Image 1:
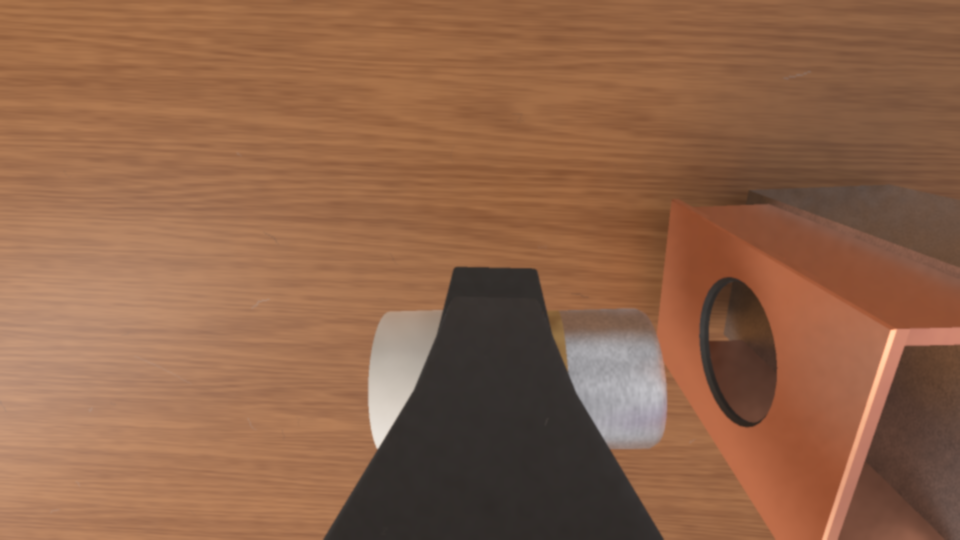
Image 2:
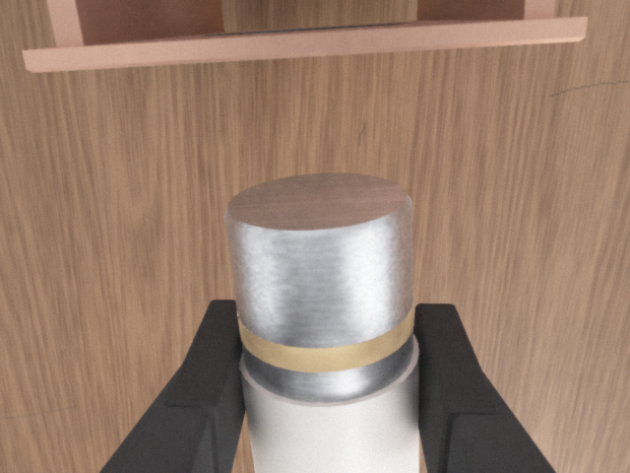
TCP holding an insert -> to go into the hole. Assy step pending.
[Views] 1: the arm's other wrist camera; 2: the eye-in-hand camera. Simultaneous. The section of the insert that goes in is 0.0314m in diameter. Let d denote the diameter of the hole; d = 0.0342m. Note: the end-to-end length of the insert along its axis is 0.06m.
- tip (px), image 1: [644, 375]
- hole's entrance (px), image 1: [731, 349]
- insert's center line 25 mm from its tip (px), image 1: [535, 378]
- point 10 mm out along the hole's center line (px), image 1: [690, 350]
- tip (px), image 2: [317, 197]
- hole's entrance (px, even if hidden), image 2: [306, 43]
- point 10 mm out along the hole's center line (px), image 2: [309, 104]
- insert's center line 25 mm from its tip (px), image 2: [326, 326]
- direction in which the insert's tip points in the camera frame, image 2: [-0.07, -0.92, -0.38]
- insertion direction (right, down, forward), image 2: [-0.06, -0.93, -0.36]
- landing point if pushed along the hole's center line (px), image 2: [308, 45]
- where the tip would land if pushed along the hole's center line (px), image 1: [750, 373]
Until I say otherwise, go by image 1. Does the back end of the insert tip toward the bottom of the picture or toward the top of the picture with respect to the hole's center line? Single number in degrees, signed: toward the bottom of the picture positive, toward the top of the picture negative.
0
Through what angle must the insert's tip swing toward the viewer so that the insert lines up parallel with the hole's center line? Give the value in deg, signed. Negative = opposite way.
-1
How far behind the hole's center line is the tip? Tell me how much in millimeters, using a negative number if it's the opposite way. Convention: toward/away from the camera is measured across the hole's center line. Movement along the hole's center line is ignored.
-7.1
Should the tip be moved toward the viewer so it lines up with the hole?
no
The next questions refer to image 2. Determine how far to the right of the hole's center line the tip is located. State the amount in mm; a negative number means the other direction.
0.3
